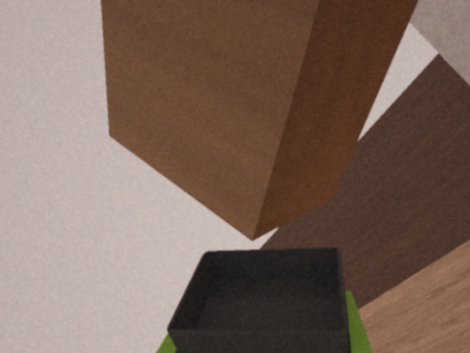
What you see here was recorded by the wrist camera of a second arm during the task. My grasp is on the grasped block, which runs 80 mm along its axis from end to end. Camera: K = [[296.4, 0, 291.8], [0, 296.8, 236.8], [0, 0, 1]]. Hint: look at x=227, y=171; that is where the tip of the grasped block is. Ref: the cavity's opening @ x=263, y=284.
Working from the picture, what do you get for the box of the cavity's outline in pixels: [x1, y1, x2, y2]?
[168, 248, 345, 329]
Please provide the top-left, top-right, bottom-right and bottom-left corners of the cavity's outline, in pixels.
x=205, y=252, x=337, y=248, x=345, y=329, x=168, y=329
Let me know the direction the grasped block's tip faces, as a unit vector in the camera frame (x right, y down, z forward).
[-0.29, 0.77, 0.56]
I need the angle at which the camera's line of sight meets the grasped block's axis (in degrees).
64°
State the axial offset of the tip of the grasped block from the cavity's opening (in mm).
37.5 mm
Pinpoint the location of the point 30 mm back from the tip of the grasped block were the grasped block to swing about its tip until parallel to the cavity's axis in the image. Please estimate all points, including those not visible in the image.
x=197, y=39
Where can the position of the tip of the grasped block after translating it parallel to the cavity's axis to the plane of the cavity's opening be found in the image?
x=250, y=273
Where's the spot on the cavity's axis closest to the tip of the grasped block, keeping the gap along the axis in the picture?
x=242, y=178
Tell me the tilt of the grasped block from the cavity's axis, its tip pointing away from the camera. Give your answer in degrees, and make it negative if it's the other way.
+6
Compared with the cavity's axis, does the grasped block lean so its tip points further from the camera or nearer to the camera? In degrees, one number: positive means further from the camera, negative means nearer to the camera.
+6
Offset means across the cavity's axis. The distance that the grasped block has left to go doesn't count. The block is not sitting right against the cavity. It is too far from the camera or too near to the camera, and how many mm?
Too far from the camera, by 6.8 mm.
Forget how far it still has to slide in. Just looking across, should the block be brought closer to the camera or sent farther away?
closer
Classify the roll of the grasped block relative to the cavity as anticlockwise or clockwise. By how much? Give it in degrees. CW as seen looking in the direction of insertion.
Clockwise, 32°
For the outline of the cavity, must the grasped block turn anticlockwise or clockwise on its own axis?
Anticlockwise
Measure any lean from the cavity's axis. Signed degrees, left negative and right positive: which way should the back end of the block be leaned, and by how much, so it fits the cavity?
-21°
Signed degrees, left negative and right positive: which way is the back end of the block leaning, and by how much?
+21°
